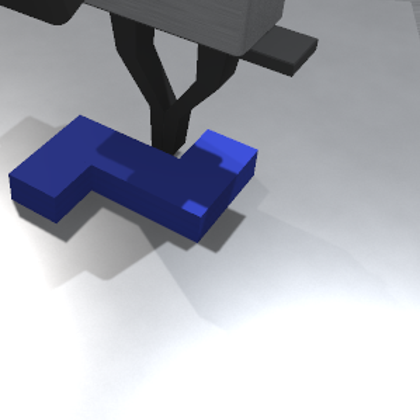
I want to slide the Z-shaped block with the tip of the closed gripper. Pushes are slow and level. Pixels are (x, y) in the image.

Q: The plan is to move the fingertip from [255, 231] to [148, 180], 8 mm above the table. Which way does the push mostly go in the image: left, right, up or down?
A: left

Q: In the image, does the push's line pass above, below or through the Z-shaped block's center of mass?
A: Through it

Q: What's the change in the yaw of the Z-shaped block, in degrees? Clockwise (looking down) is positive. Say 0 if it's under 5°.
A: 0
